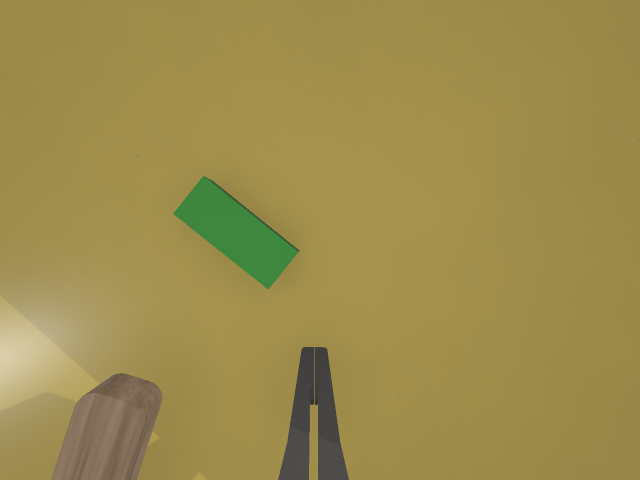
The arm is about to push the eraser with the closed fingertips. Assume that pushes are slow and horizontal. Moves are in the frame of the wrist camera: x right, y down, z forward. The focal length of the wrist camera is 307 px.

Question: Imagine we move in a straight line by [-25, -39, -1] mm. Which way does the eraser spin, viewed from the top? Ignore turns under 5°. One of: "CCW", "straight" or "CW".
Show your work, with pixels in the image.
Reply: The push goes from [314, 349] to [259, 263].
In the image, it goes mostly up.
The center of mass is at [239, 233].
The push's line passes through the center of mass.
Pushing up, through the center of mass, slides it with almost no turn.
Answer: straight

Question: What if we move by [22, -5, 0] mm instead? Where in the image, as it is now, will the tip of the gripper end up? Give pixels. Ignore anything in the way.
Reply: [363, 338]

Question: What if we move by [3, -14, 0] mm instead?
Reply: [320, 319]

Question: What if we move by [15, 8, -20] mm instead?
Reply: [353, 388]

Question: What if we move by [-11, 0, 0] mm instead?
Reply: [291, 349]
